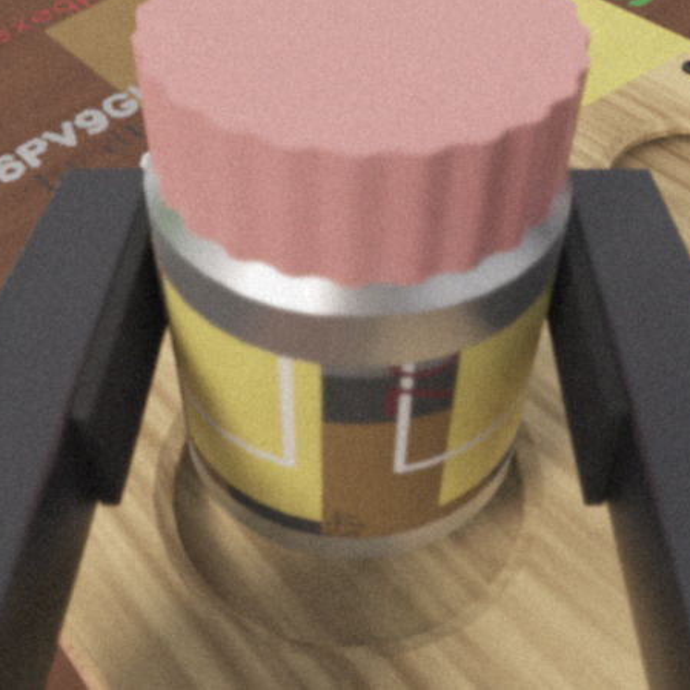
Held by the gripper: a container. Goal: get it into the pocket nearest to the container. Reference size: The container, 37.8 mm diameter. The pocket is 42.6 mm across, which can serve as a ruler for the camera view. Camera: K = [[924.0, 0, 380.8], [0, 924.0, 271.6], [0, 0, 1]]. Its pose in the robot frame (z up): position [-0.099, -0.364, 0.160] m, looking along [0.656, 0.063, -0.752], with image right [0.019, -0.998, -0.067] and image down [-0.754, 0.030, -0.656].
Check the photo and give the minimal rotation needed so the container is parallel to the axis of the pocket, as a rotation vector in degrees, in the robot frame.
[0, 0, 0]

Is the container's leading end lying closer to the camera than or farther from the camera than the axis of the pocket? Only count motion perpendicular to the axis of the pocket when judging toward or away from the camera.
Farther

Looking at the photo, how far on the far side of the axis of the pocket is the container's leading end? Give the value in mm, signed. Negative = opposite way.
2.2

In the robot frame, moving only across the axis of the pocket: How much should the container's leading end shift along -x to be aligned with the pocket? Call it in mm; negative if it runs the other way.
2.2

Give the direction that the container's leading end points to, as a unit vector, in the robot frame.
[-0.10, 0.10, -0.99]

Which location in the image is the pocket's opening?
(350, 468)

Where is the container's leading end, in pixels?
(352, 420)

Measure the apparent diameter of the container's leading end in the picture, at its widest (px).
289 px

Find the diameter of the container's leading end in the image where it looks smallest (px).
233 px

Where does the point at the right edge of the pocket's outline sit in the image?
(525, 472)

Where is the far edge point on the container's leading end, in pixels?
(355, 316)

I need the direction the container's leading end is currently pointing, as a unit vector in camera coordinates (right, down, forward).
[-0.04, 0.73, 0.69]

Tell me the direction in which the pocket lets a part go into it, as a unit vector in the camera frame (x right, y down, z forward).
[-0.04, 0.73, 0.69]

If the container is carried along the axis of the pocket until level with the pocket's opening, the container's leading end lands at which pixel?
(351, 453)
